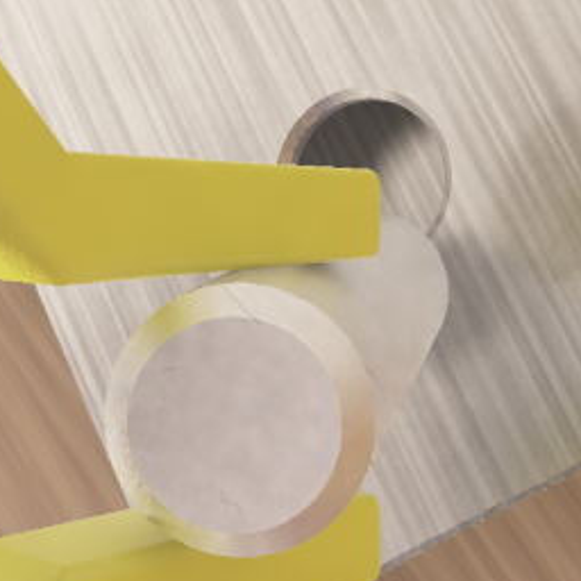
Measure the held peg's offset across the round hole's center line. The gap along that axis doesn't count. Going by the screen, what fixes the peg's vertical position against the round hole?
Bring it higher

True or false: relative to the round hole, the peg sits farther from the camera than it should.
False

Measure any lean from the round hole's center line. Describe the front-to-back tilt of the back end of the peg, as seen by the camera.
Leaning toward the camera

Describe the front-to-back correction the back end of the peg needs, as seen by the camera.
Leaning away from the camera

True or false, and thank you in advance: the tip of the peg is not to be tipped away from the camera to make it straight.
True

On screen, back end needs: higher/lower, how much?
Higher, 5°

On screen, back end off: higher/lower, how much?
Lower, 5°
